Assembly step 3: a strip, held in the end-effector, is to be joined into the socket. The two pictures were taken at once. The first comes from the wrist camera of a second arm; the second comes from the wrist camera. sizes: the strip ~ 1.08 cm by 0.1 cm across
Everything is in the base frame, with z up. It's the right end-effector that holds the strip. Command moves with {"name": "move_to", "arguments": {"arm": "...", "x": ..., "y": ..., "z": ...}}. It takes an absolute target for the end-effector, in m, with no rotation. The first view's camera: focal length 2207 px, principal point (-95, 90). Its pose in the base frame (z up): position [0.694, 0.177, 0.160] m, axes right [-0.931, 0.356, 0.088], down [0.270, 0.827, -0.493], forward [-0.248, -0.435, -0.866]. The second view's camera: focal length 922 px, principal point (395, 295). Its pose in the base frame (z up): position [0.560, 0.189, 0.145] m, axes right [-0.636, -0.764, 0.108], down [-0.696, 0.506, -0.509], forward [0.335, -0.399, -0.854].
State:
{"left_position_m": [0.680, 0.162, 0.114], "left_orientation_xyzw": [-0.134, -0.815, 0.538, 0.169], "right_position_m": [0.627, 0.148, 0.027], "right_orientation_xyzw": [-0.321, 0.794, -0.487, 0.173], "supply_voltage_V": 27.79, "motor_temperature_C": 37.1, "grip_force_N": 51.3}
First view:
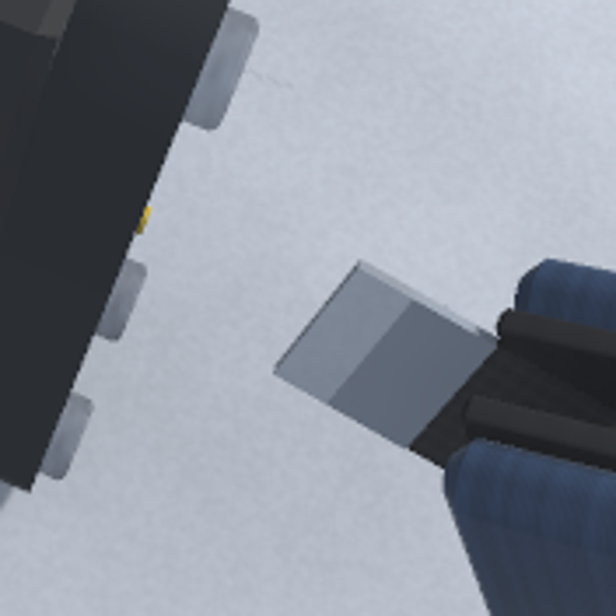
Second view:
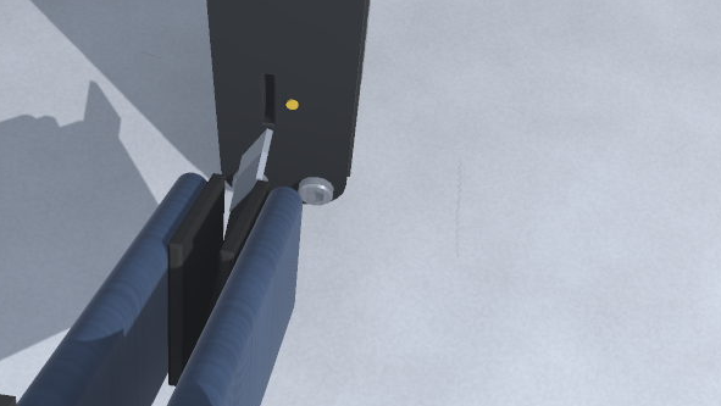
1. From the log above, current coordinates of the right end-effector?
[0.627, 0.148, 0.027]
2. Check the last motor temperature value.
37.1 C
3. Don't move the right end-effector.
{"name": "move_to", "arguments": {"arm": "right", "x": 0.627, "y": 0.148, "z": 0.027}}
